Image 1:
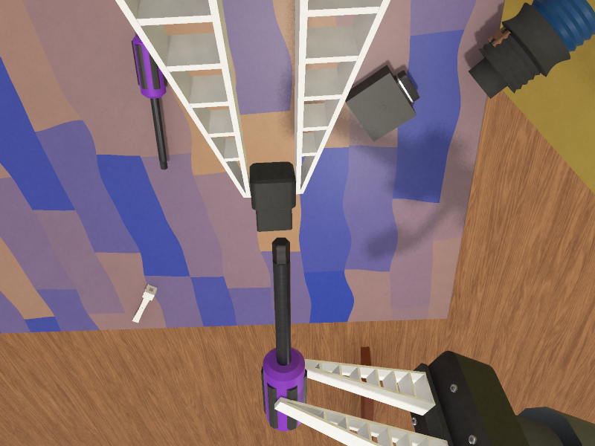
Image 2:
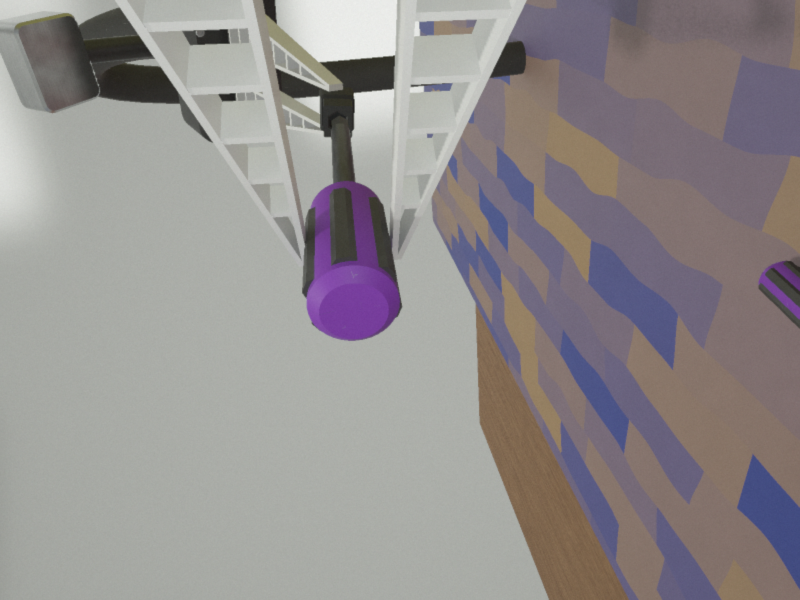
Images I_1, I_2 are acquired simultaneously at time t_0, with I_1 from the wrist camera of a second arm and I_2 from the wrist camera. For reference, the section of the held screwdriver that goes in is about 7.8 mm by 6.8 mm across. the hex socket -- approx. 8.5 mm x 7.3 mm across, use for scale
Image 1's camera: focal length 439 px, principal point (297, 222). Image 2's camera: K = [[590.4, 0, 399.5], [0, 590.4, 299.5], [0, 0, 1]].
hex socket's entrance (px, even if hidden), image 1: (273, 221)
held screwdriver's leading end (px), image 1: (280, 241)
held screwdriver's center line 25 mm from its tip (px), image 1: (282, 284)
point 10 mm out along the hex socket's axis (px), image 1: (274, 240)
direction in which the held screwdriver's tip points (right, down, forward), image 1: [0.00, -0.82, -0.58]
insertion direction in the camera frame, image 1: [0.00, -0.82, -0.58]
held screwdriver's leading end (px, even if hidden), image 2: (339, 124)
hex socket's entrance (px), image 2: (337, 122)
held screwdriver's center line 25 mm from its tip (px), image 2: (341, 146)
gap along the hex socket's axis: 1.11 cm
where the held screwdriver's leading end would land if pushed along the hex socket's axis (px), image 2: (339, 115)
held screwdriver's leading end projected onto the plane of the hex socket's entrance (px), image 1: (280, 220)
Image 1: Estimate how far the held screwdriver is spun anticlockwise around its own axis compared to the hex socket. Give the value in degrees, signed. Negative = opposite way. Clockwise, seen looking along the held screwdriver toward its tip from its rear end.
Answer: +4
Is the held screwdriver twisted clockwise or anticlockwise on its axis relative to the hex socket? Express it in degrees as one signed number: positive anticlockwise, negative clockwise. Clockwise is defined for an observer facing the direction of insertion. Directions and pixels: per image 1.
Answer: +4
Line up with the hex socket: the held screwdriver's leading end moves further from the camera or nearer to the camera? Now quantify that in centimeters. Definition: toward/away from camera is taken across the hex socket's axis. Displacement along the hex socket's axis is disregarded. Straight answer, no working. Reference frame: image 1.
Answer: 0.08 cm nearer
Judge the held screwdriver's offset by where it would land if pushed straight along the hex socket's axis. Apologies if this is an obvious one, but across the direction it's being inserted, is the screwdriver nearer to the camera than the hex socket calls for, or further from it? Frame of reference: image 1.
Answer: further
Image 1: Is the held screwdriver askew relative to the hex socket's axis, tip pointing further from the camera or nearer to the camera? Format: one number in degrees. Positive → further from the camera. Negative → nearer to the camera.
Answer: 0
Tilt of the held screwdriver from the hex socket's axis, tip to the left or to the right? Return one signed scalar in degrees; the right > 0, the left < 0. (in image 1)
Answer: 0
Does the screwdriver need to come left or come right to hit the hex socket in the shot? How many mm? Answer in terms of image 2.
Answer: Left, 0.8 mm
